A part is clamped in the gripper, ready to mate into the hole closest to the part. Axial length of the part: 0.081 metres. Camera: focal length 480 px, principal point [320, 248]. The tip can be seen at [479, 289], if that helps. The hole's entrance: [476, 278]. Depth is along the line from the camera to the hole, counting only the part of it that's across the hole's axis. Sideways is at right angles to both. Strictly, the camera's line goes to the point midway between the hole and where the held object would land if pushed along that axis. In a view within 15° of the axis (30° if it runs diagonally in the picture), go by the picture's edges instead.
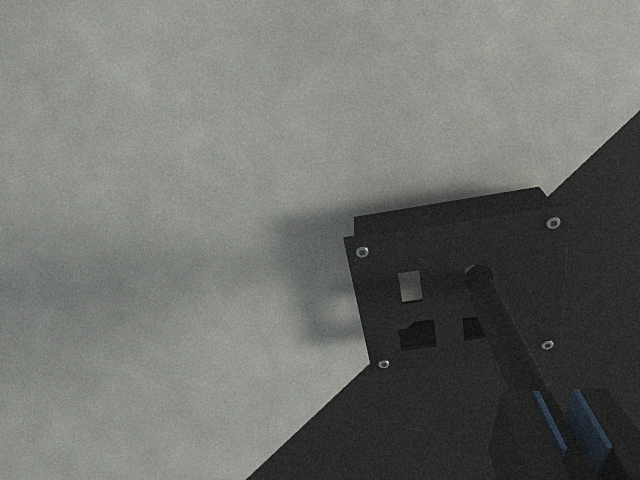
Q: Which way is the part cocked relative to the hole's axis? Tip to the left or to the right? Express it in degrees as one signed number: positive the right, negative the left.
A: -3

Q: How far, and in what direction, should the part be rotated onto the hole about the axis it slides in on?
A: 10 degrees counterclockwise

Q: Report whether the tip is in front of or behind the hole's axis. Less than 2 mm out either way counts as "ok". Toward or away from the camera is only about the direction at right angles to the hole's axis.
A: ok

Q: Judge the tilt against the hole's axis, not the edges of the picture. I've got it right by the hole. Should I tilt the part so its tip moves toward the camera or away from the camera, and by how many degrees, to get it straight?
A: Tip away from the camera, 2°

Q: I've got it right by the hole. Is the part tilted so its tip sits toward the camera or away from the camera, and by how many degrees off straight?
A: Tip toward the camera, 2°

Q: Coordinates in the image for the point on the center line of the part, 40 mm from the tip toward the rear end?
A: [522, 378]

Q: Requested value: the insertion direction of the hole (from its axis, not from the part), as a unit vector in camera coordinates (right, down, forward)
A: [0.04, -0.53, 0.85]

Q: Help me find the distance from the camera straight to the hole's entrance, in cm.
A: 17.8 cm

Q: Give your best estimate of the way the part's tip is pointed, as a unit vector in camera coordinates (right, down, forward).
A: [-0.01, -0.53, 0.84]

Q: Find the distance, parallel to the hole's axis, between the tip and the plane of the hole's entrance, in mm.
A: 5.2 mm

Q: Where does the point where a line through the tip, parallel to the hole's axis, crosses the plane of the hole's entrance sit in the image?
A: [476, 280]

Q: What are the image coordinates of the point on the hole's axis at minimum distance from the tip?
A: [479, 287]

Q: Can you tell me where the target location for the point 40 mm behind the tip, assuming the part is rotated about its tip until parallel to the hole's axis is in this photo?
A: [514, 377]
